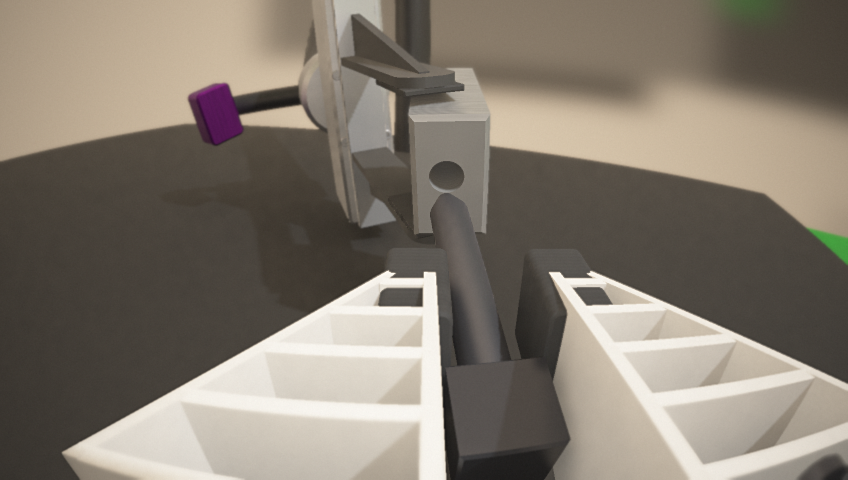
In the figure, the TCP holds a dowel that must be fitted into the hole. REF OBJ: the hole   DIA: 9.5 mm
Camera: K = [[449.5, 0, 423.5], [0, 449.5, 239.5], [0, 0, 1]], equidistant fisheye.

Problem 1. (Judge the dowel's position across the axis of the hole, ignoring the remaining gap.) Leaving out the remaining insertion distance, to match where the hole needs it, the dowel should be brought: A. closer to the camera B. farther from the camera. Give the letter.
A
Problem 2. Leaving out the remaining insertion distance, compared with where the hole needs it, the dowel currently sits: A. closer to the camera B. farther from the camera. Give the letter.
B
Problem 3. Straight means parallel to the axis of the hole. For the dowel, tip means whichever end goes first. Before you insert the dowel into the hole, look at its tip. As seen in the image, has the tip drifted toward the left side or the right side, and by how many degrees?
The left side, 6.0 degrees
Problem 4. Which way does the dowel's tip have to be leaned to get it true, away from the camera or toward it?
Away
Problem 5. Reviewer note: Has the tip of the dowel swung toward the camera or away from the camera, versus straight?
The tip has swung 6.0° toward the camera.
